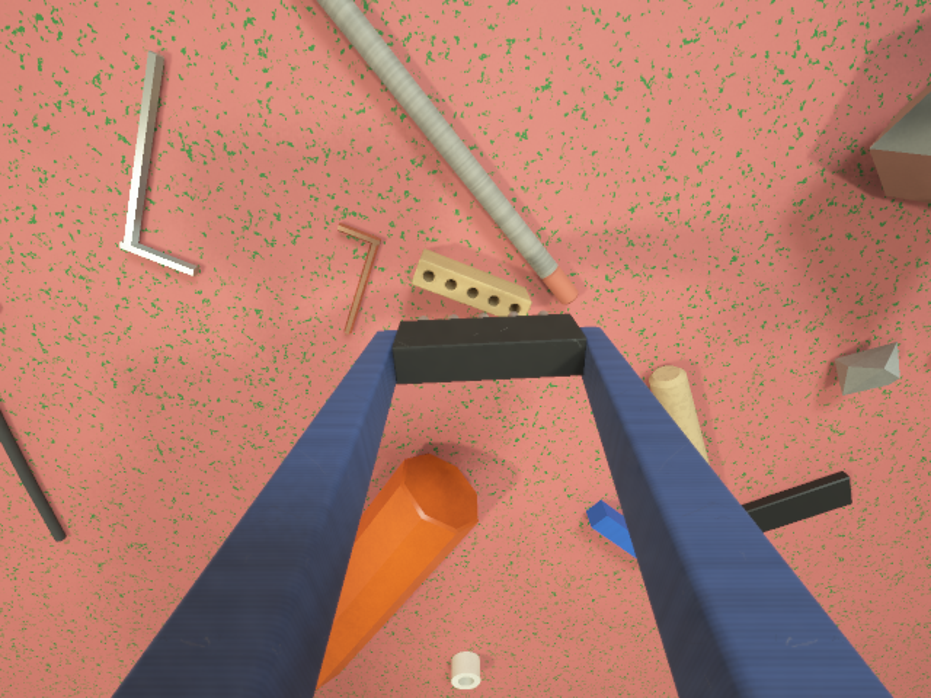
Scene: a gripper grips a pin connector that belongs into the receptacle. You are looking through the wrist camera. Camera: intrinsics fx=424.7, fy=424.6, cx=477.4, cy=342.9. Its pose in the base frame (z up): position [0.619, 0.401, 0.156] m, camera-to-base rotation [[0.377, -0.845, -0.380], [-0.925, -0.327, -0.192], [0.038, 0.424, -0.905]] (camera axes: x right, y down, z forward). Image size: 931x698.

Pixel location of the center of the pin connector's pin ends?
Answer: (483, 318)
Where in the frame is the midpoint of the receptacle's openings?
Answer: (472, 293)
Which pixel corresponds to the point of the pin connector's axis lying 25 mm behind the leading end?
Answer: (490, 361)
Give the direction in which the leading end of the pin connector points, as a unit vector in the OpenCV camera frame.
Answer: [-0.05, -0.42, 0.91]
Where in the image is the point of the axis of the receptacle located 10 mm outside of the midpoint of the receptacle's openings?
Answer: (473, 303)
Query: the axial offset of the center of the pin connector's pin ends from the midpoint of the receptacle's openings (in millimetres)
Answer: 34 mm
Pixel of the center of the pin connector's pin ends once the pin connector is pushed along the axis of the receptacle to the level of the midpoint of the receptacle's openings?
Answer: (478, 281)
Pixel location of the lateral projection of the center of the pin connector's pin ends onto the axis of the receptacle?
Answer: (476, 332)
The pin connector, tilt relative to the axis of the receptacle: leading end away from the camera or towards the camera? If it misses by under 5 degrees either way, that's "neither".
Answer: neither
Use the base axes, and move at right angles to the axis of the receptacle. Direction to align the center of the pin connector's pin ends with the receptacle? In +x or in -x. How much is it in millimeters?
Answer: -x, 5 mm
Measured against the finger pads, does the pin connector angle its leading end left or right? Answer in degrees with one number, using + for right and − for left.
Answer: -4
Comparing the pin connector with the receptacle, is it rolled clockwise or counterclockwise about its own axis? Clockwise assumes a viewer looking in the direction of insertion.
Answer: counterclockwise
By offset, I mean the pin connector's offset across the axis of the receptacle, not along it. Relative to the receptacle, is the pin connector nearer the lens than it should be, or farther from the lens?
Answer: Nearer
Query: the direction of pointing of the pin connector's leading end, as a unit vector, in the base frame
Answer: [-0.01, 0.01, -1.00]
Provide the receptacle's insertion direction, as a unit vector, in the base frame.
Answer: [0.00, 0.00, -1.00]
